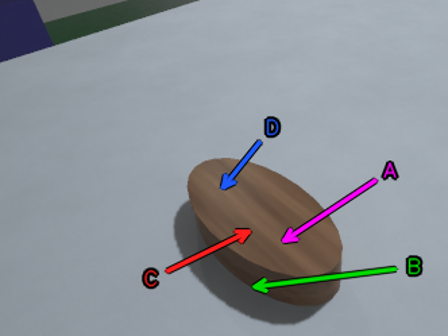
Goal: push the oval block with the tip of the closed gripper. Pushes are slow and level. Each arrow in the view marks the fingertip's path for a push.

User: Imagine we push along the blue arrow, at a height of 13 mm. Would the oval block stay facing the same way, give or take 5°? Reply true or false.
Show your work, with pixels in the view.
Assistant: The push goes from (259, 142) to (223, 187).
In the view, it goes mostly down.
The center of mass is at (259, 222). Projected to the push's height, it's at (258, 215).
The push's line passes left of the center of mass.
Pushing down, left of the center of mass, turns it counterclockwise.
Answer: false
